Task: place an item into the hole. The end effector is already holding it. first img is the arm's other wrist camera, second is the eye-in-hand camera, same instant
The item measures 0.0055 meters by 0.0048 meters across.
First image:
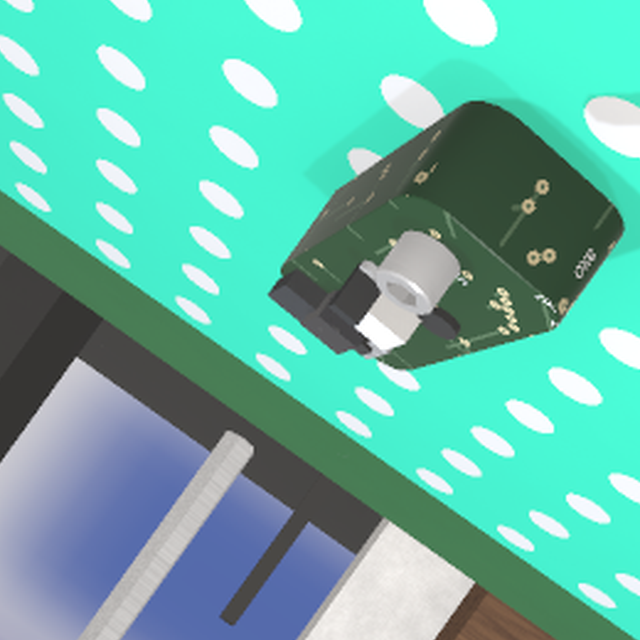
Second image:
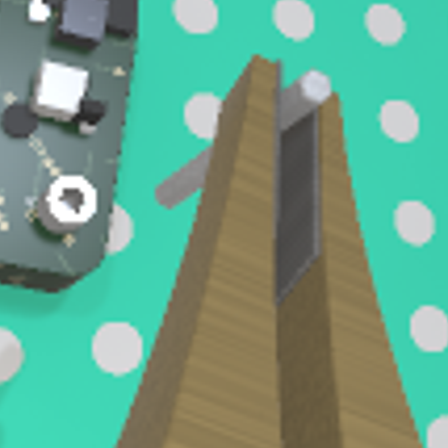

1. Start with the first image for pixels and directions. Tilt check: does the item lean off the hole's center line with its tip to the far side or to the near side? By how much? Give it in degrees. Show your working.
If it were straight, the item would be seen about 77° from end-on
It's seen about 77° from end-on
Its tail end leans 77 - 77 = 0°
So: 0°
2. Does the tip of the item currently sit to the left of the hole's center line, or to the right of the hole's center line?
left
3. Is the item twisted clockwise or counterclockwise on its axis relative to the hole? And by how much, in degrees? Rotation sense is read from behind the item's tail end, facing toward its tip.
Hard to tell from this view: somewhere between 15° clockwise and 16° counterclockwise. A closer look or another angle would help.
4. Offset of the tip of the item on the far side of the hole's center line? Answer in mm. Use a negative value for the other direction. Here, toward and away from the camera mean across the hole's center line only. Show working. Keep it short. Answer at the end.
The first image: tip at (241, 440), hole at (401, 294)
The second image: tip at (167, 195), hole at (72, 199)
Let g be the gap along the axis, d the offset away from the first image's camera, and s the offset to the right in the first image
s ≈ -6.7 mm
In the first image it looks 29.0 mm out along the axis: 0.93 g + 0.36 d + 0.01 s = 29.0
In the second image it looks 10.6 mm across the axis (down is positive): -0.77 d - 0.64 s = 10.6
Solving: g = 34.4 mm, d = -8.2 mm
So: -8.2
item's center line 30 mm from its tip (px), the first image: (121, 607)
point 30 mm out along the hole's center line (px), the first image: (287, 454)
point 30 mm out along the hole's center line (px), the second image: (120, 157)
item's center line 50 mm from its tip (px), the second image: (286, 108)
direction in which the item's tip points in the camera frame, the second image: [-0.44, 0.32, 0.84]
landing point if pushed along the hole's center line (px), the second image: (107, 238)
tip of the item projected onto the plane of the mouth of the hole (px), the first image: (377, 250)
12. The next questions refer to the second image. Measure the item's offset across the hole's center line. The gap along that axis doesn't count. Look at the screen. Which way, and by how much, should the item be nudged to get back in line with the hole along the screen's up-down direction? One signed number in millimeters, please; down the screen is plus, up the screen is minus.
-7.3 mm
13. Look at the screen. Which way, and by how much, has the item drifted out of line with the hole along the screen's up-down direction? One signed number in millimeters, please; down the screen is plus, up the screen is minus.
+7.3 mm
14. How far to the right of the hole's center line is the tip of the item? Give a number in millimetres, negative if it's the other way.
7.7
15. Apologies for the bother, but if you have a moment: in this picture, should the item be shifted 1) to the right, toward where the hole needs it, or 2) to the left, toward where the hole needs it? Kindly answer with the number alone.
2
